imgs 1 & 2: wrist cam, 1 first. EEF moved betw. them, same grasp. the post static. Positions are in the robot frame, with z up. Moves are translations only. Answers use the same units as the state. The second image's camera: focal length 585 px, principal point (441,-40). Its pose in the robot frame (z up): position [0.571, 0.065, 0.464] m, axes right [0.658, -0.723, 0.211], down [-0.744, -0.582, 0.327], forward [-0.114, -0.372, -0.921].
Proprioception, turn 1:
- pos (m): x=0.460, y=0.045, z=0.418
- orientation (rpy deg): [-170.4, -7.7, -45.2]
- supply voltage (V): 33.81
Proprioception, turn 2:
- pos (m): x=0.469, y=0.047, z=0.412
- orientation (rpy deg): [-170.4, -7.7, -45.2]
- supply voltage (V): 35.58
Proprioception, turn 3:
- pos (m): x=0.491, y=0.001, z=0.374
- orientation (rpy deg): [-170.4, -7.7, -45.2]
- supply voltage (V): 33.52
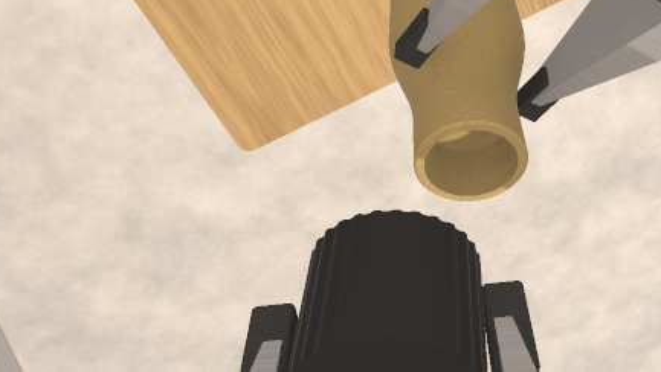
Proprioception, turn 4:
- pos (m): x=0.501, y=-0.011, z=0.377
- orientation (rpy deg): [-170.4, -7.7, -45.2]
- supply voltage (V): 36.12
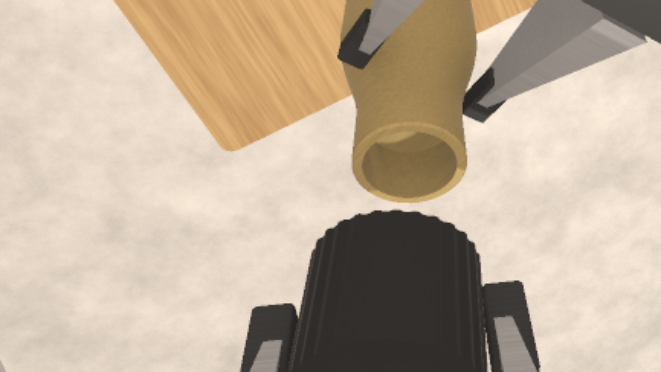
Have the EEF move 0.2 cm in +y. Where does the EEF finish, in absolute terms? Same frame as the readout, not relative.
x=0.501, y=-0.009, z=0.377
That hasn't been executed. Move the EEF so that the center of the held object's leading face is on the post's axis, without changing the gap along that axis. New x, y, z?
x=0.503, y=-0.014, z=0.377
